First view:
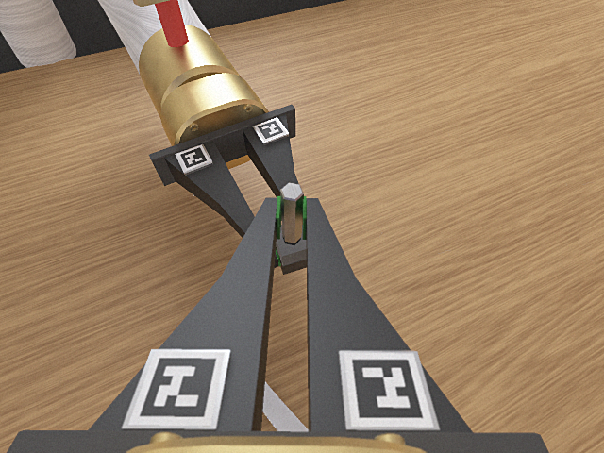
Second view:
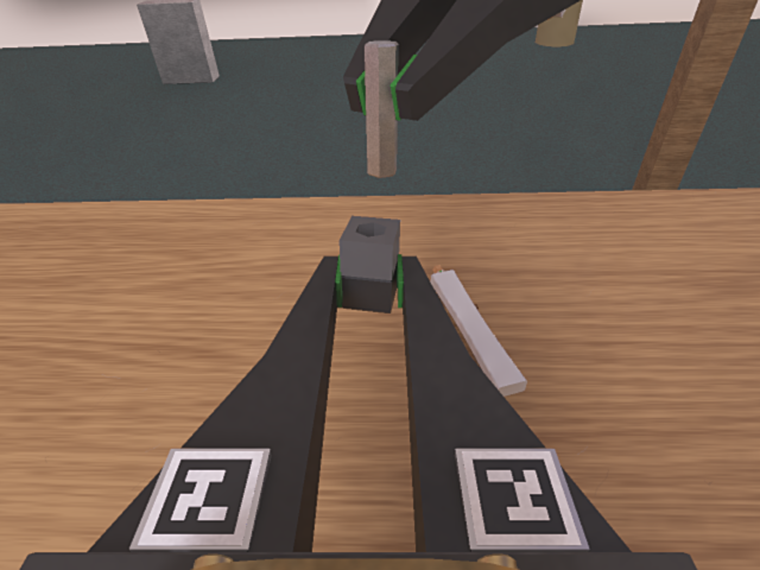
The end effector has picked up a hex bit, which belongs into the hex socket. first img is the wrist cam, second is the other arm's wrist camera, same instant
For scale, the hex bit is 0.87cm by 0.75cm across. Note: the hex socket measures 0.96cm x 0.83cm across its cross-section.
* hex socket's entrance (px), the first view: [291, 237]
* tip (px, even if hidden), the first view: [291, 235]
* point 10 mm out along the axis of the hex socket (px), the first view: [291, 227]
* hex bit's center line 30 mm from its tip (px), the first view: [292, 194]
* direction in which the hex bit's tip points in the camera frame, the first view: [-0.03, 0.51, 0.86]
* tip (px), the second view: [382, 173]
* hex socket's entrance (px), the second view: [371, 229]
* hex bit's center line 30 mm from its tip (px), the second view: [381, 53]
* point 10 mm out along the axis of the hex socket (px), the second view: [371, 196]
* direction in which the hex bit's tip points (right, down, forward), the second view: [0.01, 0.82, 0.57]
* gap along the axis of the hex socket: 15 mm
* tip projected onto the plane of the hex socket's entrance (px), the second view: [381, 220]
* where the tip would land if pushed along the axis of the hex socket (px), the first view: [291, 249]
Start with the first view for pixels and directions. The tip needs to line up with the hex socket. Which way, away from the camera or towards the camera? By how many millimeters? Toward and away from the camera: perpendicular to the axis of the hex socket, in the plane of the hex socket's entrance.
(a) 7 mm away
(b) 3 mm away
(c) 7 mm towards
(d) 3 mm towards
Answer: a
